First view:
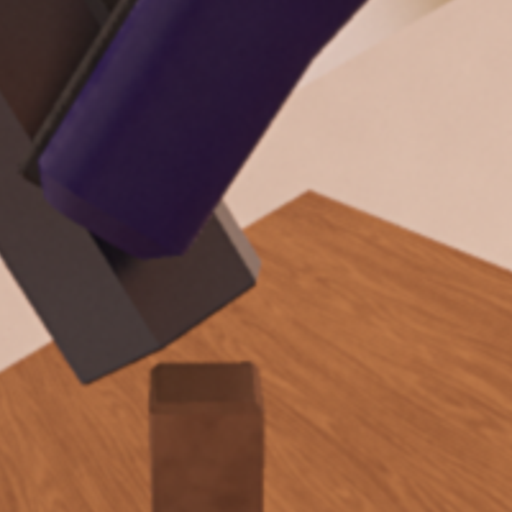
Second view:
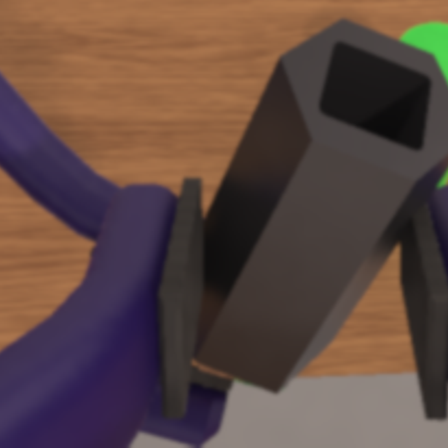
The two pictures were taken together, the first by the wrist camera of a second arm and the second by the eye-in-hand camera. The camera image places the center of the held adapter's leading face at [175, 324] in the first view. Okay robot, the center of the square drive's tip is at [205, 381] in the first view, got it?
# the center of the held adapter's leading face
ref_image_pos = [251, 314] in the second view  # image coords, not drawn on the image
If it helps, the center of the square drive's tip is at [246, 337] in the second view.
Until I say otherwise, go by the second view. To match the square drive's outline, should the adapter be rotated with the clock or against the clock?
against
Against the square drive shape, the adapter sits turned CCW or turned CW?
CW
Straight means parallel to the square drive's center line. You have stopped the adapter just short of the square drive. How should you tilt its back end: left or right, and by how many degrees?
Left, 18.7°
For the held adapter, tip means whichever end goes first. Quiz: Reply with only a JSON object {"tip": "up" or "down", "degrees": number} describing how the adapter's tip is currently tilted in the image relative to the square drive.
{"tip": "down", "degrees": 26.4}
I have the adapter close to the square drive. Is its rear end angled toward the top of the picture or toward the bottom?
Top
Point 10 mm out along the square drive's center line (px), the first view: [204, 269]
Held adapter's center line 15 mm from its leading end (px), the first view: [78, 169]
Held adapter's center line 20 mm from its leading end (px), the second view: [309, 212]
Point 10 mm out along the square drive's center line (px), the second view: [242, 333]
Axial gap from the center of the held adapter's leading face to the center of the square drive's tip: 5.1 mm
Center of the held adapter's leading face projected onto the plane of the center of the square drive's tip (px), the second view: [253, 316]
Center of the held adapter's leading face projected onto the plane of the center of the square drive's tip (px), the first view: [176, 380]
